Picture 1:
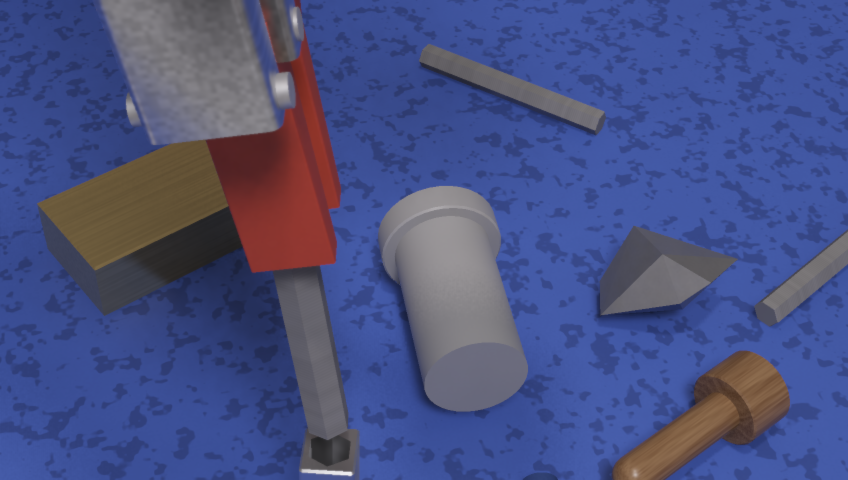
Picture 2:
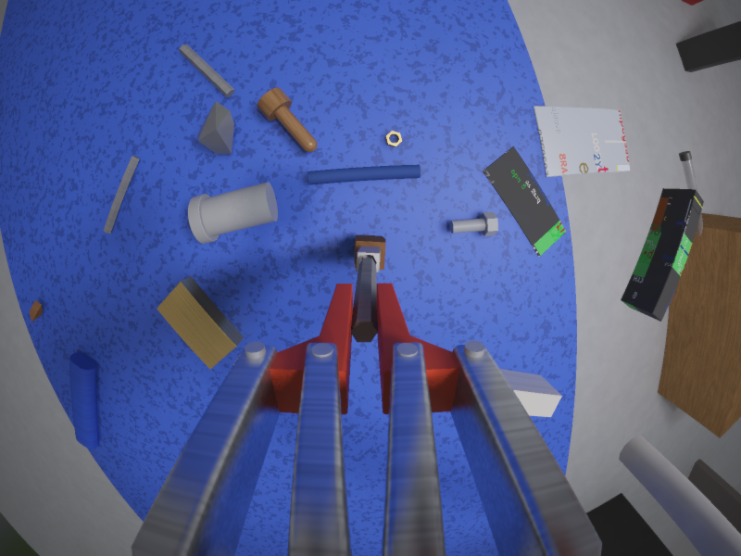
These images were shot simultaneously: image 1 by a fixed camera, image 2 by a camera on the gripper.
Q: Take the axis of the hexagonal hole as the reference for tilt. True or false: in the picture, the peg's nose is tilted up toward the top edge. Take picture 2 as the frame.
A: True

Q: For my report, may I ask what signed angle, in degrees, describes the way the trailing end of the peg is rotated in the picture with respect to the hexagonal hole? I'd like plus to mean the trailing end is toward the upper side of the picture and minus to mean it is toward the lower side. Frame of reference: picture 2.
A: -7°

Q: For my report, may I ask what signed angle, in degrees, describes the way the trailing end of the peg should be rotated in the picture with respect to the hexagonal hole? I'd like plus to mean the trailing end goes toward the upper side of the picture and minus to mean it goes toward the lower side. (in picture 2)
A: +7°

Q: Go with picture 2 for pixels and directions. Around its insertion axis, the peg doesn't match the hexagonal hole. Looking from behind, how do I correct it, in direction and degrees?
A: Clockwise by 3°

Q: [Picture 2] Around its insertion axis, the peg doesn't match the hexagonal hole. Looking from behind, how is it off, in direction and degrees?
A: Counter-clockwise by 3°

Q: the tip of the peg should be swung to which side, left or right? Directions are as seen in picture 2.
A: right
